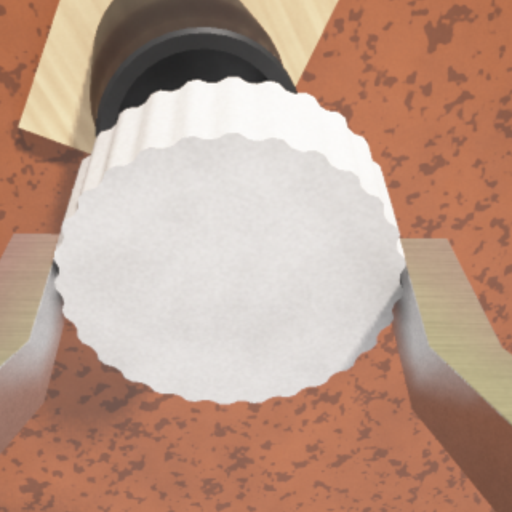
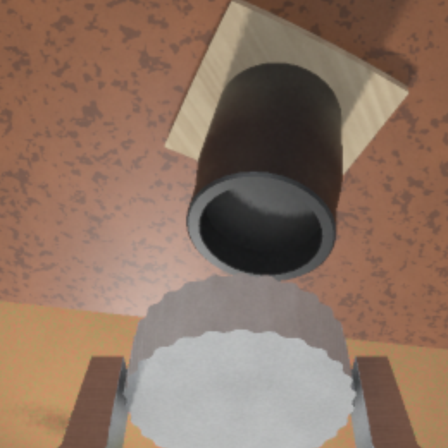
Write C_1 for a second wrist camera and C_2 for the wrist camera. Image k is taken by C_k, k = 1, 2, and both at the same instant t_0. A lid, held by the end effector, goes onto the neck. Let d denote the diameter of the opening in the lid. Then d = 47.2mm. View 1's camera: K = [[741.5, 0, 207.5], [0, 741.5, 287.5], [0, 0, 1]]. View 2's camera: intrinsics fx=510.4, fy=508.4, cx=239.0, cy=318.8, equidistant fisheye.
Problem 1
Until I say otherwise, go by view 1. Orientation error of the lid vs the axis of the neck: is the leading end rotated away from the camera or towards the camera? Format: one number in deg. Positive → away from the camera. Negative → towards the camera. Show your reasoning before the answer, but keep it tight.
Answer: If it were straight, the lid would be seen about 27° from end-on
It's seen about 35° from end-on
Its rear end leans 35 - 27 = 8° away from the camera, so its leading end points towards the camera
Final answer: -8

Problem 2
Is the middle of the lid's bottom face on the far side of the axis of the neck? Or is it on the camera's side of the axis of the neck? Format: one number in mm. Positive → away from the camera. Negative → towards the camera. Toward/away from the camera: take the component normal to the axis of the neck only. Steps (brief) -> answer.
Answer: View 1: leading end at (228, 225), neck at (201, 136)
View 2: leading end at (239, 355), neck at (260, 234)
Let g be the gap along the axis, d the offset away from view 1's camera, and s the offset to the right in view 1
s ≈ 0.0 mm
In view 1 it looks 15.4 mm out along the axis: 0.34 g + 0.94 d = 15.4
In view 2 it looks 30.4 mm out along the axis: 0.7 g - 0.66 d + 0.26 s = 30.4
Solving: g = 43.9 mm, d = 0.5 mm
Final answer: 0.5

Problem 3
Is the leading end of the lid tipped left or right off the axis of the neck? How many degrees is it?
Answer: Right, 10 deg

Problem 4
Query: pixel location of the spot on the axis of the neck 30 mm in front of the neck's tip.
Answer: (218, 191)

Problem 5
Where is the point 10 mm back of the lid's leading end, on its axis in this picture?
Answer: (228, 261)

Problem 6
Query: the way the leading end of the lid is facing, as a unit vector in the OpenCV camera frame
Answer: [0.03, -0.65, 0.76]

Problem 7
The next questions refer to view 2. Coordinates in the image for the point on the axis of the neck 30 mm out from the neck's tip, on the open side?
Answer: (247, 313)

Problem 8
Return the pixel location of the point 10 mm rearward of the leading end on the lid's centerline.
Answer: (239, 387)

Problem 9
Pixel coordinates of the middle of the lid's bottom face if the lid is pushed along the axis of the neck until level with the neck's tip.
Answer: (259, 233)

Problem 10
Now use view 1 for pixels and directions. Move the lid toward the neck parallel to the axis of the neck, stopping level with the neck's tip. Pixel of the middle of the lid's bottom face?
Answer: (201, 138)

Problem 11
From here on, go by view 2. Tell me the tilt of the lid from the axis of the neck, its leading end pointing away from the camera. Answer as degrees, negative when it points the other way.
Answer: 10

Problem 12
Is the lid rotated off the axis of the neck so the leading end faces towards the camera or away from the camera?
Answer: Away

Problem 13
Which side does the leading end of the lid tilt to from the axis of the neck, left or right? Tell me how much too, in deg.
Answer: Left, 7 deg

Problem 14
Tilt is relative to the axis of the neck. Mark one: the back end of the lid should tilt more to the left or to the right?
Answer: left
